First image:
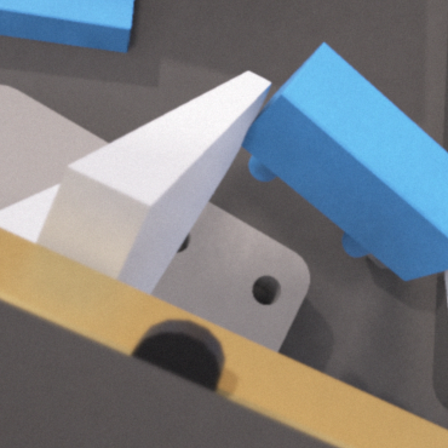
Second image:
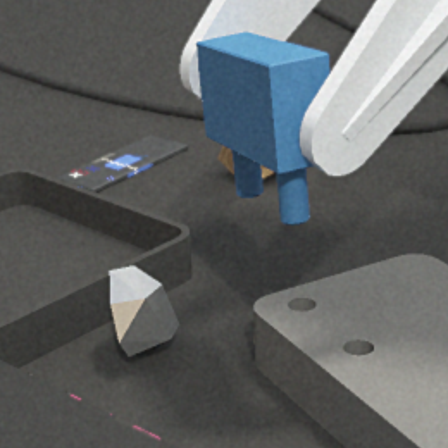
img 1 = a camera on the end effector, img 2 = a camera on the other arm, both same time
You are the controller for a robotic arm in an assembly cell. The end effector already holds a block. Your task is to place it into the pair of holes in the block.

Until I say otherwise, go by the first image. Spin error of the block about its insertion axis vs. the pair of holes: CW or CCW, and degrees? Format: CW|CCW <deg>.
CW 6
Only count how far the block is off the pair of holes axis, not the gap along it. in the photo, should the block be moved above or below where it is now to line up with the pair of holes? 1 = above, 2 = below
2
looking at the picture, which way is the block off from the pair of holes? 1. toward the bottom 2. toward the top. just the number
2
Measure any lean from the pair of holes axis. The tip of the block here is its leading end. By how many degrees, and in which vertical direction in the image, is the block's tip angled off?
2° up
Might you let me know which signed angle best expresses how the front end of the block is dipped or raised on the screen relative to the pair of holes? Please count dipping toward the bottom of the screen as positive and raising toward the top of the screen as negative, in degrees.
-2°
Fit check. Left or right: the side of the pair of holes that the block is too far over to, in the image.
Right
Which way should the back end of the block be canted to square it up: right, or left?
It should be canted left.
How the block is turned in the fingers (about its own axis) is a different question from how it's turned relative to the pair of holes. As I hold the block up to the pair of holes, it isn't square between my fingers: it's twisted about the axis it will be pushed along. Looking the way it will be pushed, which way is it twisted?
Clockwise
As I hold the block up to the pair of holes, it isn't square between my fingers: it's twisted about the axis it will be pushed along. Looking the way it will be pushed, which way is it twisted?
Clockwise
